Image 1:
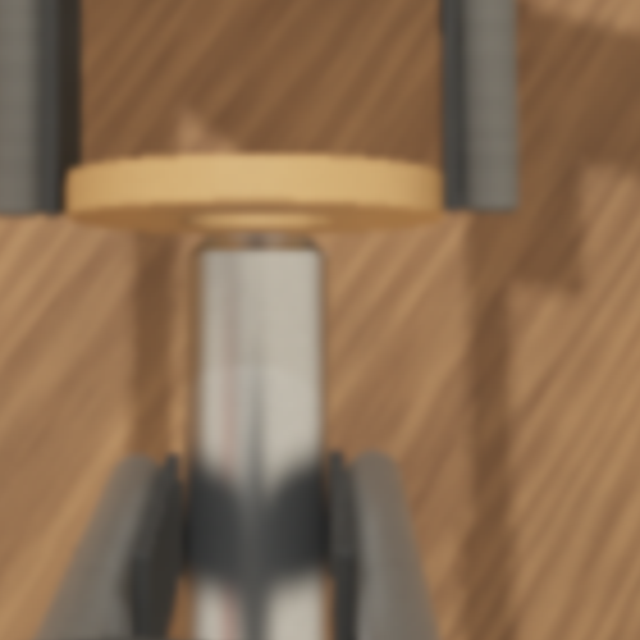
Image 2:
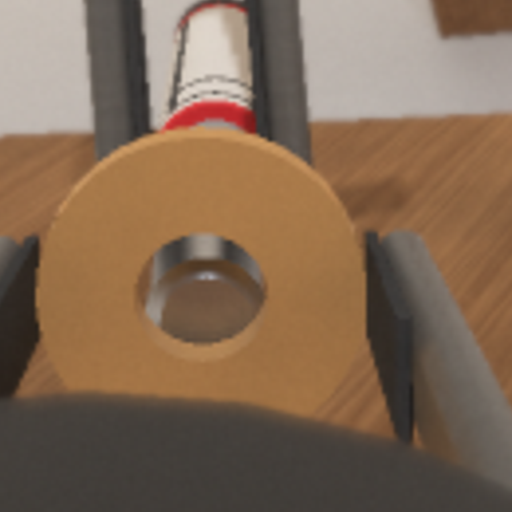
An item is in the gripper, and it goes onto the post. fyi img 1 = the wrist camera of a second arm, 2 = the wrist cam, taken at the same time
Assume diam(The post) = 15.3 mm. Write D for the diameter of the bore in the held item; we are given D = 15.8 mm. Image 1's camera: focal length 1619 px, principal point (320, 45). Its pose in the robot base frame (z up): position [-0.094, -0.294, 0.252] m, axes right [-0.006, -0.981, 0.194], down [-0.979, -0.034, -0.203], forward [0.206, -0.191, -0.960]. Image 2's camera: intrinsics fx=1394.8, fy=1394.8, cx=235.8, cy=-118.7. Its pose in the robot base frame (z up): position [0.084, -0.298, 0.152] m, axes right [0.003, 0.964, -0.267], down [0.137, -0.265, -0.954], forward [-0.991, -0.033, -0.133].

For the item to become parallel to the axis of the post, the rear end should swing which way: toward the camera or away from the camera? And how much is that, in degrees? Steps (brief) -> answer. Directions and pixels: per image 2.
If it were straight, the item would be seen about 23° from end-on
It's seen about 23° from end-on
Its rear end leans 23 - 23 = 0°
Final answer: 0°
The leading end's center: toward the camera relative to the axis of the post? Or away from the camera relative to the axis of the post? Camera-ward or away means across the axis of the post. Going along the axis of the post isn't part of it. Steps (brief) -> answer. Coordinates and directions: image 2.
Image 2: leading end at (202, 282), post at (207, 323)
Image 1: leading end at (256, 220), post at (257, 237)
Let g be the gap along the axis, d the offset away from image 2's camera, and s the offset to the right in image 2
s ≈ -0.8 mm
In image 2 it looks -4.7 mm out along the axis: 0.42 g + 0.91 d = -4.7
In image 1 it looks 1.7 mm out along the axis: 1.0 g - 0.07 d - 0.01 s = 1.7
Solving: g = 1.3 mm, d = -5.8 mm
Final answer: Toward
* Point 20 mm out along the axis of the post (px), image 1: (258, 55)
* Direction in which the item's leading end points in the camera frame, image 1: [0.00, 0.98, -0.19]
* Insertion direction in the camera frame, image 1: [0.00, 0.98, -0.19]
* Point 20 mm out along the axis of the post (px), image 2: (203, 403)
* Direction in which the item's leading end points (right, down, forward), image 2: [0.00, -0.12, 0.99]
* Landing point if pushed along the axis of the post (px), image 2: (202, 278)
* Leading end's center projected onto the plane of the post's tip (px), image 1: (256, 233)
